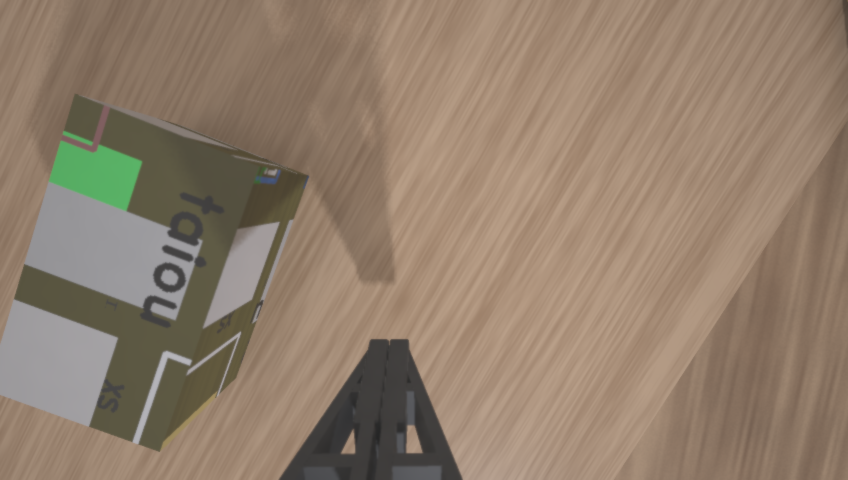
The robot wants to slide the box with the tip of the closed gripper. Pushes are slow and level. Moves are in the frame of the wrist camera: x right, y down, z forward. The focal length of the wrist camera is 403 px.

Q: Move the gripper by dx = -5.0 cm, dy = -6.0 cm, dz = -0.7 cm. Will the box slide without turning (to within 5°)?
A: No.

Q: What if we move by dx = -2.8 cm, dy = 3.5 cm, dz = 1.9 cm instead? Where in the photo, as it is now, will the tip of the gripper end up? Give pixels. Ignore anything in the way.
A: [313, 439]

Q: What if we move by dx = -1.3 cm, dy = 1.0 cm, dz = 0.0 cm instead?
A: [346, 389]

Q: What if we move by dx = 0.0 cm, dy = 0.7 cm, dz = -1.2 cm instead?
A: [386, 391]
